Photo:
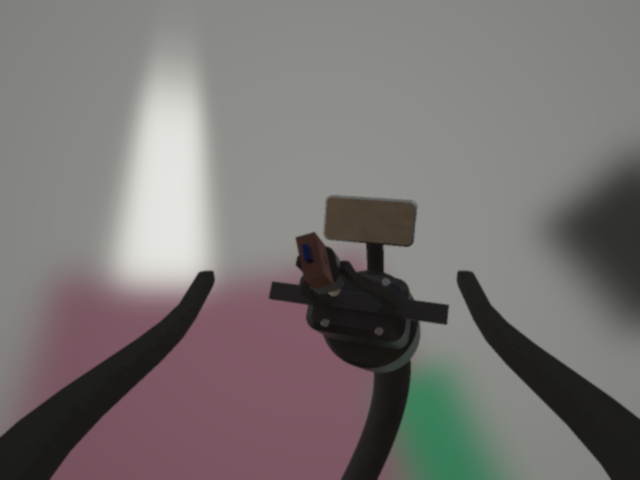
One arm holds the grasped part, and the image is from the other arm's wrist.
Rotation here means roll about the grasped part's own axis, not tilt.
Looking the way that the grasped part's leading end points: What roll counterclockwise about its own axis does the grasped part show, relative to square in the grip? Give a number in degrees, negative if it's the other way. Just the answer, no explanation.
-22
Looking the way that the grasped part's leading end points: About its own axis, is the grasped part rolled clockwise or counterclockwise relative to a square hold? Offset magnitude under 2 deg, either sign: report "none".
clockwise
